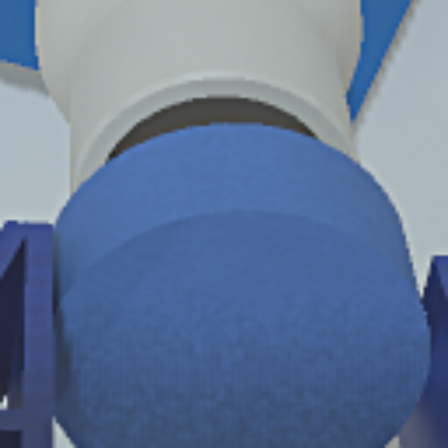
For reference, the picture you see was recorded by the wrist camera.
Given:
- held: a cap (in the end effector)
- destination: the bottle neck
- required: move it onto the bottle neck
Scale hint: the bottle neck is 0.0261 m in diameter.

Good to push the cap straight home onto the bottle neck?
Yes. It's lined up and straight, so slide it straight on.
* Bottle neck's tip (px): (216, 196)
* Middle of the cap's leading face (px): (224, 272)
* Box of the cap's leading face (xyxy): [43, 122, 407, 407]
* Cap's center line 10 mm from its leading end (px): (234, 350)
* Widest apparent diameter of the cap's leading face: 364 px
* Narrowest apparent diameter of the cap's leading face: 284 px
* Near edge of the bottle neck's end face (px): (203, 79)
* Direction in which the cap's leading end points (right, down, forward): [-0.01, -0.55, 0.84]
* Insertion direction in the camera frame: [-0.01, -0.55, 0.84]
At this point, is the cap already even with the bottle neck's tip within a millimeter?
No
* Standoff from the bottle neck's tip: 10.8 mm
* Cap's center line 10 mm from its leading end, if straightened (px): (233, 350)
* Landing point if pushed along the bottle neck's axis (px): (216, 196)
